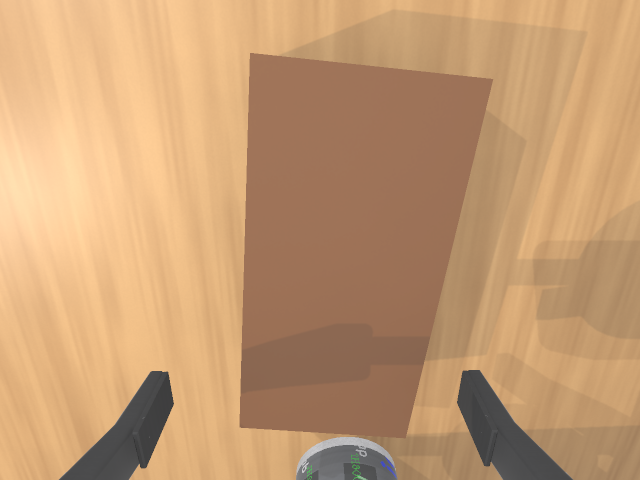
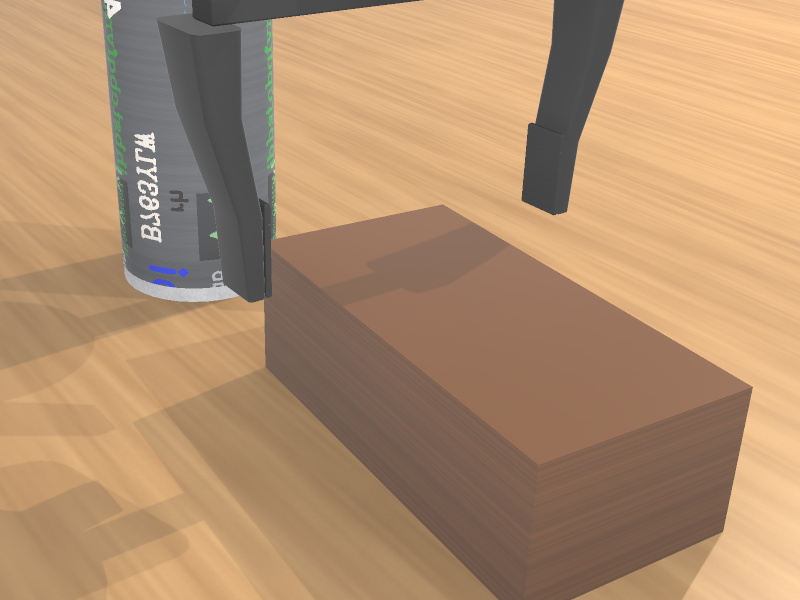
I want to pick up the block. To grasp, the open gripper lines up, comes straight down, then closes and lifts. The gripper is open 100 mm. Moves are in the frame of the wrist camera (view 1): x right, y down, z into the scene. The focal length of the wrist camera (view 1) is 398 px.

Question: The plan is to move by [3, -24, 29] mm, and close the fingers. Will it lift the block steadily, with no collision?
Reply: Yes

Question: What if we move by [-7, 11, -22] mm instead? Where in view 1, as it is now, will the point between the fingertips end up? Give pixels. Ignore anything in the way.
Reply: [292, 451]

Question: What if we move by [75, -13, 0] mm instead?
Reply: [530, 348]

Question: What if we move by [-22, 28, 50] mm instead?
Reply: [269, 406]
